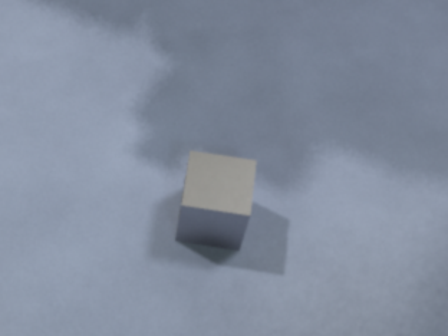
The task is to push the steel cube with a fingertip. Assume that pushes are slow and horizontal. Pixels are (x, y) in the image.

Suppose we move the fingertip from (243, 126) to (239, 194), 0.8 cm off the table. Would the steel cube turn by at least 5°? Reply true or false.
true
